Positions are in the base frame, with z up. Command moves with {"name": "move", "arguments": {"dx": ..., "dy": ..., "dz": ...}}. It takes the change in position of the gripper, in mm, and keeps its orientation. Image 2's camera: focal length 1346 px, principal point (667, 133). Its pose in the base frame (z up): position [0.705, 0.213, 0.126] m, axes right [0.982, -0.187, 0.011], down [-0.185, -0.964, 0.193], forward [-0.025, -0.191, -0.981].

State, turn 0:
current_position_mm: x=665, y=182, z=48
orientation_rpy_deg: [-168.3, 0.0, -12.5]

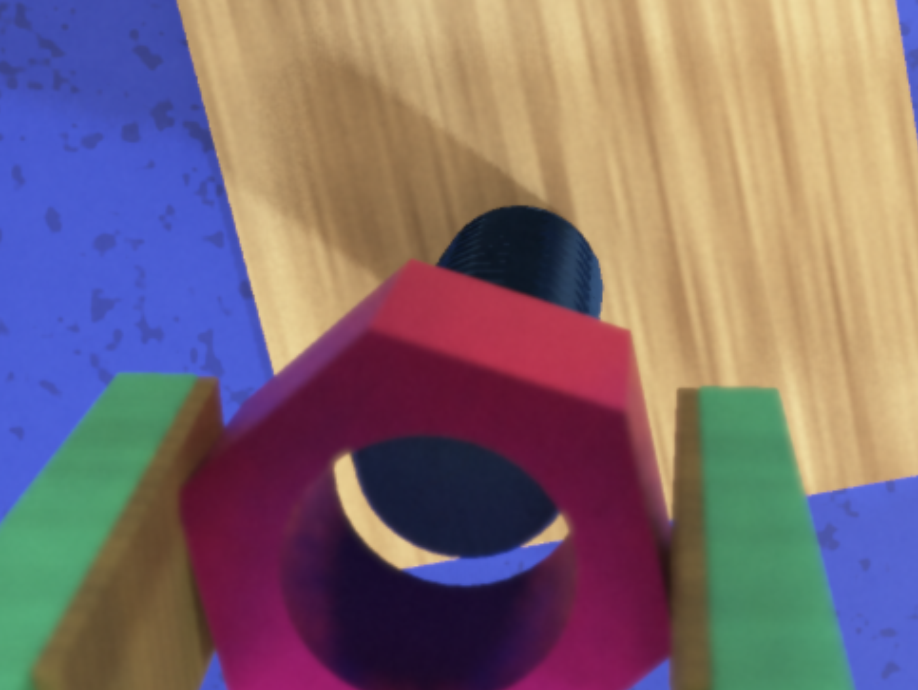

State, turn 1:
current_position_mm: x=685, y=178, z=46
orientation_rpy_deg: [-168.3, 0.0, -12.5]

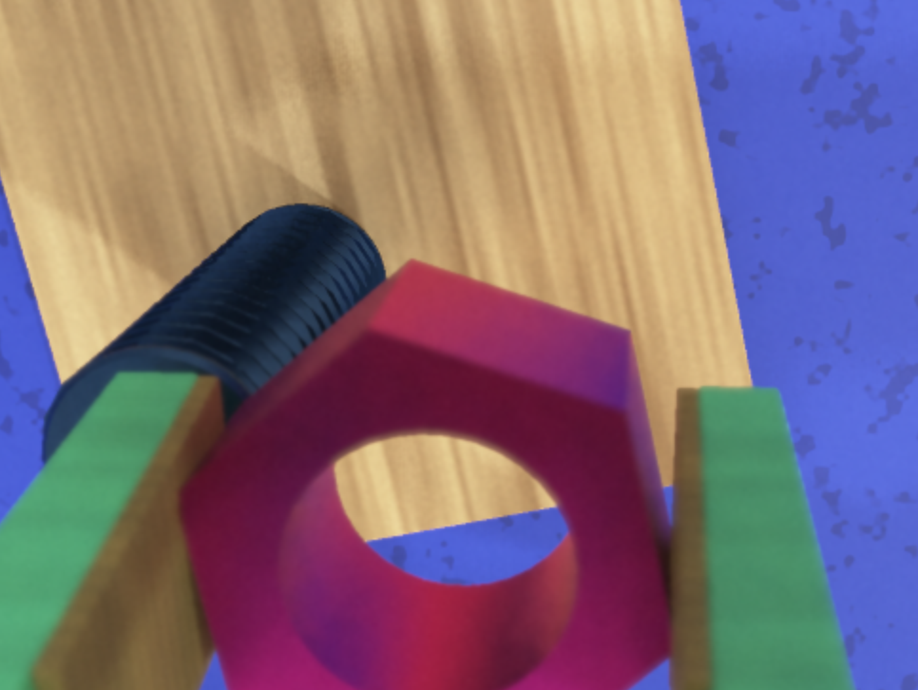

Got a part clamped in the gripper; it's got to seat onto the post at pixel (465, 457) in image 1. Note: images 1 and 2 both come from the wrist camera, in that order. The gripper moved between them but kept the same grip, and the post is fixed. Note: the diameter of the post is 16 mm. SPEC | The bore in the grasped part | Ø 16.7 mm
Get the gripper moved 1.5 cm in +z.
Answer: {"name": "move", "arguments": {"dx": 0, "dy": 0, "dz": 15}}
